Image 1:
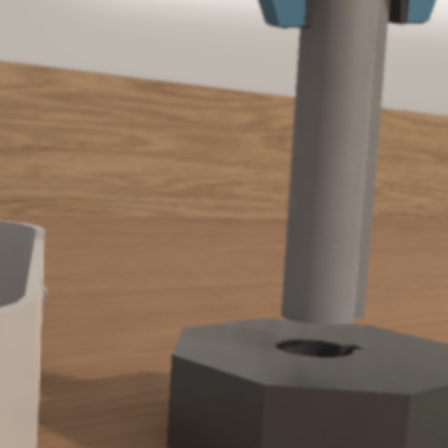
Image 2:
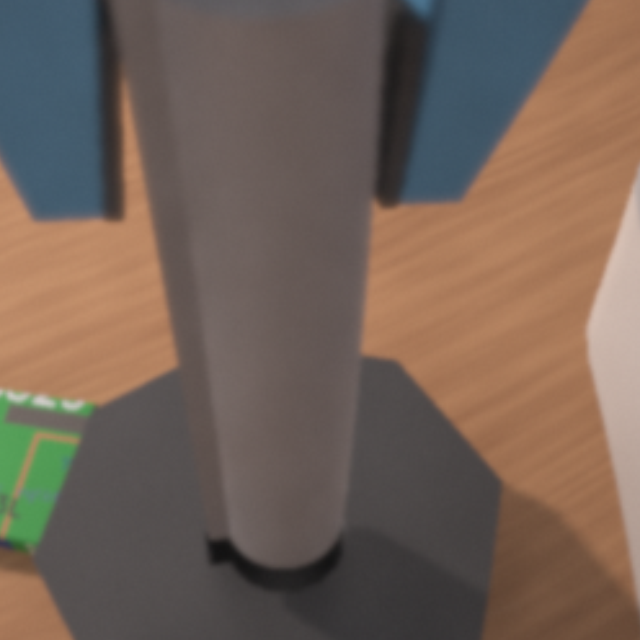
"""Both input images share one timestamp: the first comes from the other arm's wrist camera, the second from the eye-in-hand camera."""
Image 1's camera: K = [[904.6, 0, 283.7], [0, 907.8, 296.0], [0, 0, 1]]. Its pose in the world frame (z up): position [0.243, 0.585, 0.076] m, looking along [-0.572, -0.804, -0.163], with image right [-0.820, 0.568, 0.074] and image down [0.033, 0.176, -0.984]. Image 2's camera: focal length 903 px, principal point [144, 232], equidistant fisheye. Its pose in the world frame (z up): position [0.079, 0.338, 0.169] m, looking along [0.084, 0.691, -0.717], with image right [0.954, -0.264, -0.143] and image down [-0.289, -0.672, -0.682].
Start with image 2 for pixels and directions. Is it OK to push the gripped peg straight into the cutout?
Yes. It's lined up and straight, so slide it straight in.
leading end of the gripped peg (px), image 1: [317, 317]
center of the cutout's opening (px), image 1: [314, 347]
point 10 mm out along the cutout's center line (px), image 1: [317, 310]
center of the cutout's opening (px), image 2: [285, 536]
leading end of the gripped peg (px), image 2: [284, 514]
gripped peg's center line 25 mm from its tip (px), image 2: [283, 439]
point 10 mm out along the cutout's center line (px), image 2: [284, 512]
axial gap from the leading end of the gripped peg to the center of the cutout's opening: 8.4 mm
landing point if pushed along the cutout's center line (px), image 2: [285, 535]
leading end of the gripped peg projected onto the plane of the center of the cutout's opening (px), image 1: [314, 348]
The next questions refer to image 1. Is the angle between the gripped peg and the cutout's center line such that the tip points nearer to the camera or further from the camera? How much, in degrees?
0.3 degrees further
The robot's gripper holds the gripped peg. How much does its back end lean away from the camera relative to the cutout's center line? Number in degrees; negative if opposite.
-0.3
